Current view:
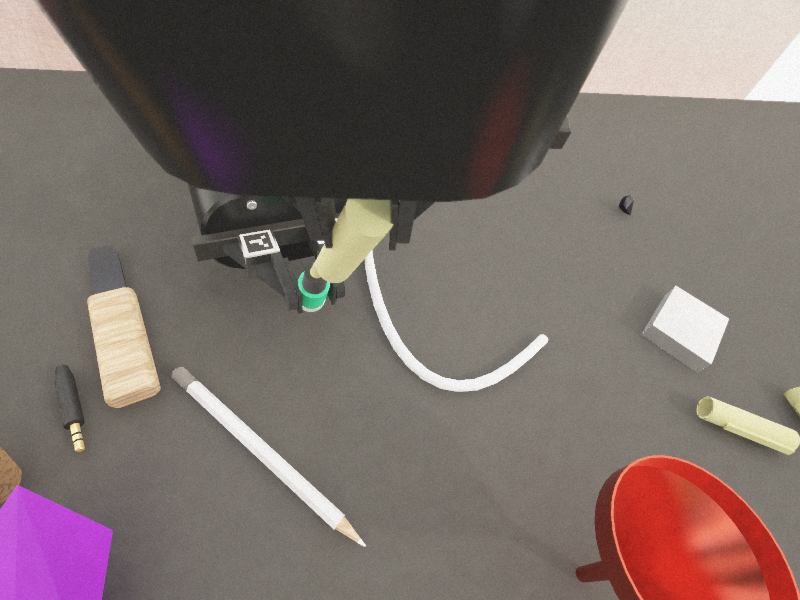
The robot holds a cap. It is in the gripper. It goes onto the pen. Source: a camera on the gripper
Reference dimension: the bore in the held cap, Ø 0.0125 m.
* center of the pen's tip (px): x=318, y=263
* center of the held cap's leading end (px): x=333, y=265
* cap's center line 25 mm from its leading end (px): x=348, y=244
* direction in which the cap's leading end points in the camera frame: [-0.36, 0.22, 0.91]
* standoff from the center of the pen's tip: 1 mm
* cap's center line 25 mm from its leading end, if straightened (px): x=341, y=242
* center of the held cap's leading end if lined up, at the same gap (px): x=318, y=262
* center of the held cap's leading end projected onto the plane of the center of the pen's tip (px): x=333, y=266
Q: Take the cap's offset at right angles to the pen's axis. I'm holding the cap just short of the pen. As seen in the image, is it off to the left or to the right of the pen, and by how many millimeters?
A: To the right, 6 mm
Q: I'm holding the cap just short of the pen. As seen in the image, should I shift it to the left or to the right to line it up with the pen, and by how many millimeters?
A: To the left, 6 mm
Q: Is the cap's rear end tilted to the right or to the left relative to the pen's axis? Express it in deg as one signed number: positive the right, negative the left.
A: 6
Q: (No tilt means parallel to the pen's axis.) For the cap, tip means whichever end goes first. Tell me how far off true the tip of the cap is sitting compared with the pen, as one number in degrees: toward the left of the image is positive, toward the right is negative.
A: 6°
